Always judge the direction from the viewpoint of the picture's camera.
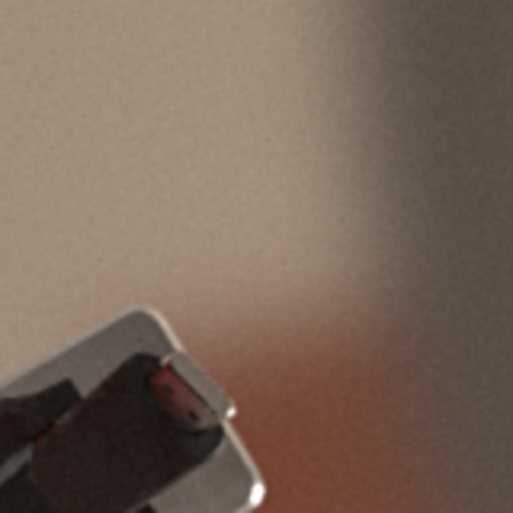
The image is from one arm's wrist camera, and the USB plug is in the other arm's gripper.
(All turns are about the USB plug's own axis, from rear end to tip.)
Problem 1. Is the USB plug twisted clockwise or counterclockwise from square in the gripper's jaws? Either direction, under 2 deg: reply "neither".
Counterclockwise
